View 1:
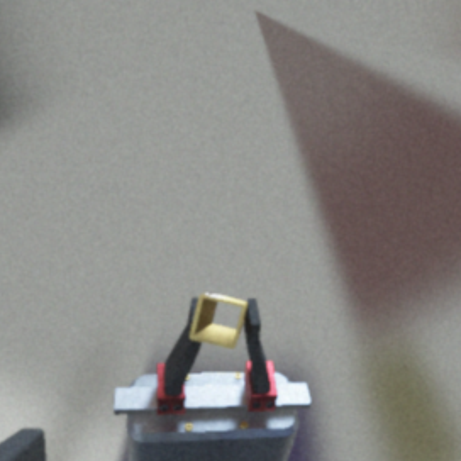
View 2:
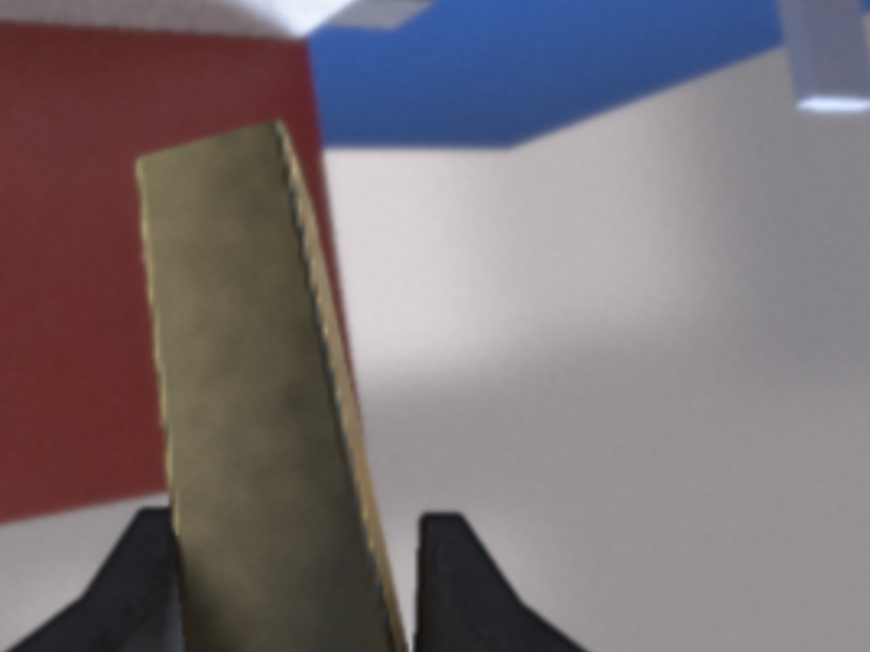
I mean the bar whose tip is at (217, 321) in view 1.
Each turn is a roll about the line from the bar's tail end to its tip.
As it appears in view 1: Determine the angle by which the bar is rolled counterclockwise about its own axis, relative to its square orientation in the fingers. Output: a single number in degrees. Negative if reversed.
-13
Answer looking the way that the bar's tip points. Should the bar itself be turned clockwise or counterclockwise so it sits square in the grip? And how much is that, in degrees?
clockwise, 13 degrees
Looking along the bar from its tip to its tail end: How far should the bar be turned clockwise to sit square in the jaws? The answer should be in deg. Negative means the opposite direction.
-13
